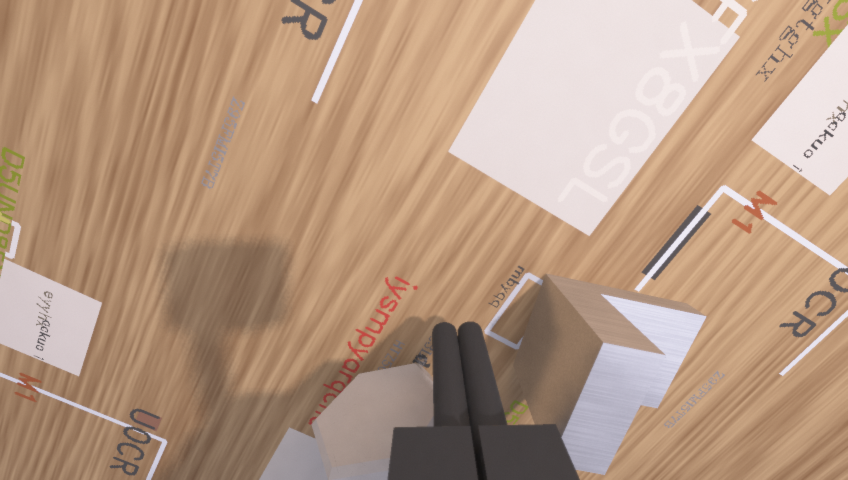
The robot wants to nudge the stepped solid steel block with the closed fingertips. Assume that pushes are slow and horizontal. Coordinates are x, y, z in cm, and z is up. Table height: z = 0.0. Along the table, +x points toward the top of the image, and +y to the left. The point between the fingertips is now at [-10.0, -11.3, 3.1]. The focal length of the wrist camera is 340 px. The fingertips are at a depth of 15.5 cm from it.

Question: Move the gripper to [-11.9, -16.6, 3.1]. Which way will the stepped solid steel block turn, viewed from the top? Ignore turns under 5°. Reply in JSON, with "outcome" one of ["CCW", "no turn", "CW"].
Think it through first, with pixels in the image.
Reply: The push goes from [457, 338] to [568, 375].
In the image, it goes mostly right.
The center of mass is at [591, 355]. Projected to the push's height, it's at [599, 366].
The push's line passes below the center of mass.
Pushing right, below the center of mass, turns it counterclockwise.
Answer: {"outcome": "CCW"}

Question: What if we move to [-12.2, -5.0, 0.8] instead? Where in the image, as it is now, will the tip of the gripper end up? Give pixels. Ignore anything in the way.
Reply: [335, 348]

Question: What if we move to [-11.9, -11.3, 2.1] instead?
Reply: [454, 360]
